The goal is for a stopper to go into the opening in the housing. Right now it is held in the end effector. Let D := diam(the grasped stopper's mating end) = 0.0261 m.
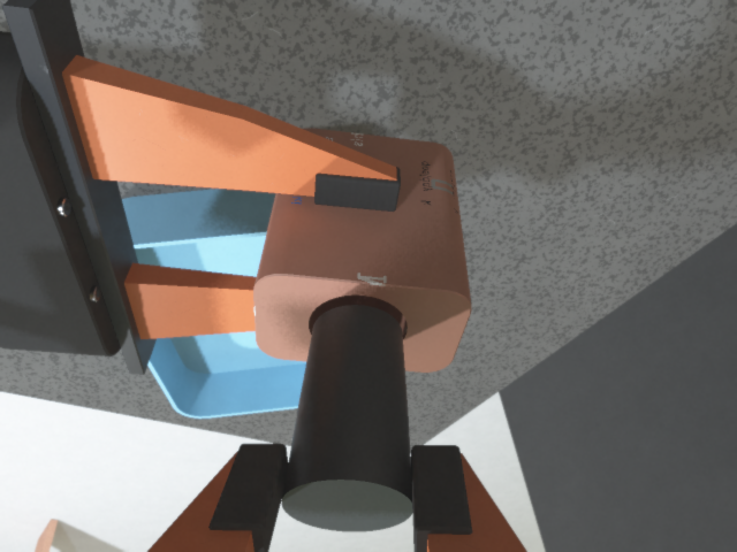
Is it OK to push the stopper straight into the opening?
Yes. It's lined up and straight, so guide it straight in.
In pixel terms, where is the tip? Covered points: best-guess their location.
(357, 334)
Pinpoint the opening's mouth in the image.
(357, 328)
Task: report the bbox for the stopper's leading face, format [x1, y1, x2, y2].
[312, 304, 402, 360]
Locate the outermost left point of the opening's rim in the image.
(308, 325)
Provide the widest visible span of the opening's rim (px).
99 px
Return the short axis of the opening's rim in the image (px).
61 px
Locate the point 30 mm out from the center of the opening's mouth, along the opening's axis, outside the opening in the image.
(352, 429)
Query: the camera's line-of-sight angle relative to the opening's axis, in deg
52 deg
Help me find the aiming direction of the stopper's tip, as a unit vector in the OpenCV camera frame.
[0.03, -0.72, 0.69]
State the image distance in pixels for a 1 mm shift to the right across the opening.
3.7
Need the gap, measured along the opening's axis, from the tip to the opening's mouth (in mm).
2 mm
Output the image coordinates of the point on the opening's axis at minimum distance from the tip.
(357, 334)
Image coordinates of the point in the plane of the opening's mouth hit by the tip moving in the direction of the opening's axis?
(357, 328)
